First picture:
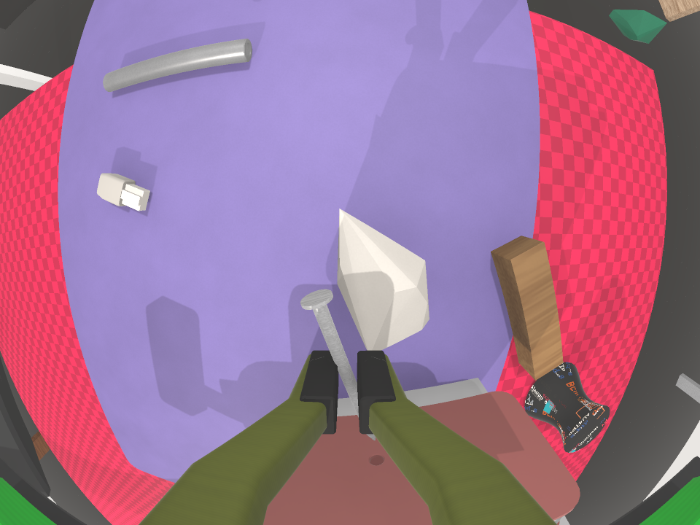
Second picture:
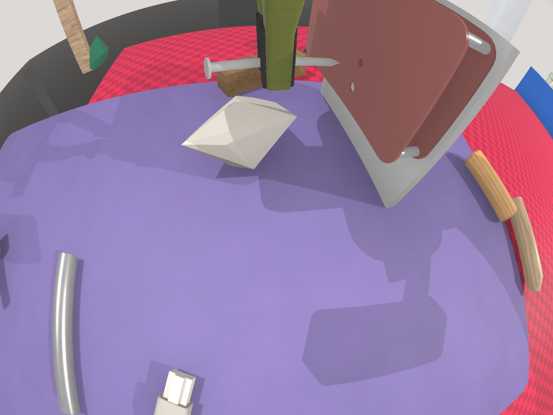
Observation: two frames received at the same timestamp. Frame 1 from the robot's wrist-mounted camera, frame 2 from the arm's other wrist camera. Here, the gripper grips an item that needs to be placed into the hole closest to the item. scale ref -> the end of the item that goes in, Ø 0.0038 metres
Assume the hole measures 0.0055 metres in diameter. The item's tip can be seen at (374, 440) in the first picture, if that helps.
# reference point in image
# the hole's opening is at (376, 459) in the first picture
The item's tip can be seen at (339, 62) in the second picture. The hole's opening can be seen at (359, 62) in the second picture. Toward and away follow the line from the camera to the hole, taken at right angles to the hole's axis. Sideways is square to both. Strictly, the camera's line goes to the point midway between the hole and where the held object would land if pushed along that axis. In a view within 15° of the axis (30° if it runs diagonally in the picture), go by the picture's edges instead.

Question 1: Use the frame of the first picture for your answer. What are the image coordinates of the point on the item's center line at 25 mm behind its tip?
(355, 396)

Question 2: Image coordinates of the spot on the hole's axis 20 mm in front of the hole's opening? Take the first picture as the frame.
(373, 425)

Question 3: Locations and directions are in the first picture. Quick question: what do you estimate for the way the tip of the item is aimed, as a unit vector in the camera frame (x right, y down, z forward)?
[0.29, 0.90, 0.33]

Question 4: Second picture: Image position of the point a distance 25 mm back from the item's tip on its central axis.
(293, 61)

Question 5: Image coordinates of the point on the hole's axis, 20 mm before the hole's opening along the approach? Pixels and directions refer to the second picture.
(322, 60)

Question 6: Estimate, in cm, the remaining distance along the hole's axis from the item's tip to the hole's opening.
1.10 cm

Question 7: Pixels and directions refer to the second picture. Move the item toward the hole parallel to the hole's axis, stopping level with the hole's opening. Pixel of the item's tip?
(358, 64)

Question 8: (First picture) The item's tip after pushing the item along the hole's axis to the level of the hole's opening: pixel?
(376, 457)

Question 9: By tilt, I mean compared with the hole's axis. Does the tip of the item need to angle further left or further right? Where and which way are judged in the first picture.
Further left

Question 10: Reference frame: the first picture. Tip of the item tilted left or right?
Right

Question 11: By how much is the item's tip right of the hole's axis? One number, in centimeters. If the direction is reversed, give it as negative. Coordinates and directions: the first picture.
0.00

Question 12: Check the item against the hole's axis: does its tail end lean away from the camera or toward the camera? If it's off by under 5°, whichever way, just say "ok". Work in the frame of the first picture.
Toward

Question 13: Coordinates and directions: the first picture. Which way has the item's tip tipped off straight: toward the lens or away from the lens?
Away from the lens, by 7°.

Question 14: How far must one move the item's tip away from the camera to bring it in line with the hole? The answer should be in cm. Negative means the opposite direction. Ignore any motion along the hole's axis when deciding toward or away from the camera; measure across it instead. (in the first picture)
-0.09

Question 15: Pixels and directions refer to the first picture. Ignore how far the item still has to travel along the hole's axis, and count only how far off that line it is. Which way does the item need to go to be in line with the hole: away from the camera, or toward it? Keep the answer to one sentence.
It needs to go toward the camera.
